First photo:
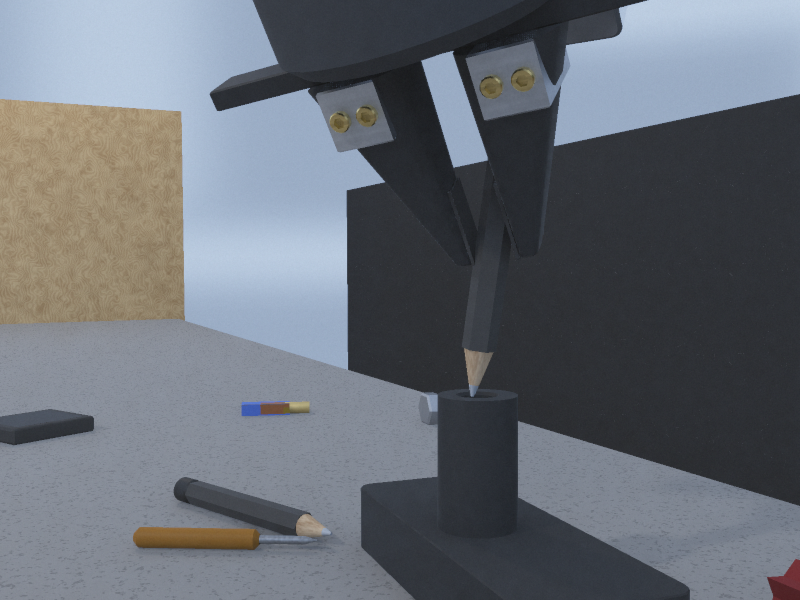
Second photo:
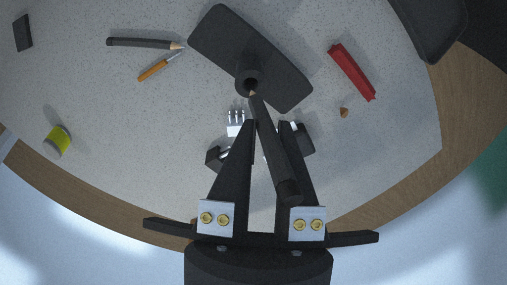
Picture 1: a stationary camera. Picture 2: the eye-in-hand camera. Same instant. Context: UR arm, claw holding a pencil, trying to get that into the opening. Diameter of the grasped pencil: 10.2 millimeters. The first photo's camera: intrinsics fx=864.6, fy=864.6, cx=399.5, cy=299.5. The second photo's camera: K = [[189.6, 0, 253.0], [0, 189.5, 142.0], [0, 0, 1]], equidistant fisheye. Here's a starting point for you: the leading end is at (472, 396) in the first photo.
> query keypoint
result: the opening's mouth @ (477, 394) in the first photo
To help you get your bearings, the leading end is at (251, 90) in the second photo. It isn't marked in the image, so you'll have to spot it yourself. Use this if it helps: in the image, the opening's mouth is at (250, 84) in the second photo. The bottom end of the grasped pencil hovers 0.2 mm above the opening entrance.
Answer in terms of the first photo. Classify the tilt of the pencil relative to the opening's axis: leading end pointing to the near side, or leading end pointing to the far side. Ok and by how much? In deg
3° to the far side
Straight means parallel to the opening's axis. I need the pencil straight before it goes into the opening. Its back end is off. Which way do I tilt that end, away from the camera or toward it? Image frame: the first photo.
Away from the camera.
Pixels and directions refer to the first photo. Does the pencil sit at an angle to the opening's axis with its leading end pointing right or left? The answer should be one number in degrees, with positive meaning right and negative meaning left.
-8
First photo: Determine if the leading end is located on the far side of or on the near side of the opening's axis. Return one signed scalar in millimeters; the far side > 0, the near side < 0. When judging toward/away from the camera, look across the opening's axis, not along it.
-4.5
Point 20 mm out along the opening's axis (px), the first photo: (477, 328)
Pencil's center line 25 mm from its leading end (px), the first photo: (483, 312)
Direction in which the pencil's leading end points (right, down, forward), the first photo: [-0.13, 0.99, 0.11]
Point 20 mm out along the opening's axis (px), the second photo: (251, 98)
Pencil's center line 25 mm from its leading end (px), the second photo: (258, 108)
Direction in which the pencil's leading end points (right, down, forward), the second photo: [-0.19, -0.68, 0.71]
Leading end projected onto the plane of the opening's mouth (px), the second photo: (251, 90)
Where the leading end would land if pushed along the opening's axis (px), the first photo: (472, 396)
